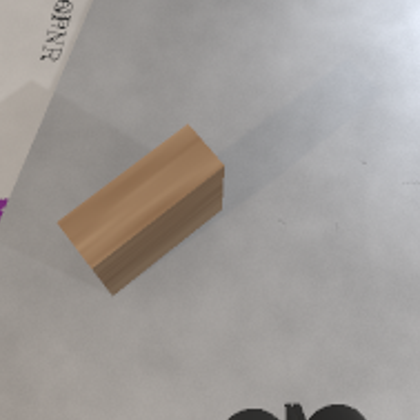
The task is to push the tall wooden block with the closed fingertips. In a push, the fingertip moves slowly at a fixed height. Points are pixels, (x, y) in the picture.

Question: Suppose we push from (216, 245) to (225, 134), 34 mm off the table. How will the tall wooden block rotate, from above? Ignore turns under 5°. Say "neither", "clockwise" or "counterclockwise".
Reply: counterclockwise
